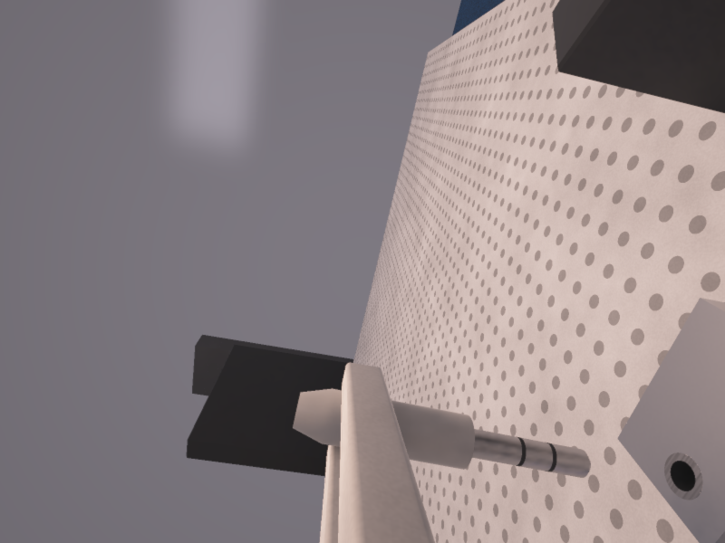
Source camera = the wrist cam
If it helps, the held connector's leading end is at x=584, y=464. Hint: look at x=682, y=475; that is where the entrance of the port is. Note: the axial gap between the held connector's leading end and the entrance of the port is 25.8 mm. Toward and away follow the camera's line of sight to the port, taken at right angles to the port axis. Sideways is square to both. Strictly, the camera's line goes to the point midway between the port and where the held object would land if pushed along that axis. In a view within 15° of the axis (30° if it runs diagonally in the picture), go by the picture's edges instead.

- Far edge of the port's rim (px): x=670, y=474
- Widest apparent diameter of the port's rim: 33 px
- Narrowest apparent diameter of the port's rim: 23 px
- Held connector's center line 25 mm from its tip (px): x=484, y=445
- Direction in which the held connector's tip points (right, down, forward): [0.98, 0.21, 0.07]
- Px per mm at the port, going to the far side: 3.7
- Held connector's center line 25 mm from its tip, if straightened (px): x=485, y=449
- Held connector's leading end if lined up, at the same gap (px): x=585, y=461
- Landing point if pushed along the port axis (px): x=681, y=478
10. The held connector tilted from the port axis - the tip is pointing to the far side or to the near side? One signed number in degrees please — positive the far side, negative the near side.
-1
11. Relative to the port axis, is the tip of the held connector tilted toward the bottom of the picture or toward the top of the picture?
Down
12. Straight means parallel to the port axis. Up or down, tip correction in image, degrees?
Up 2°
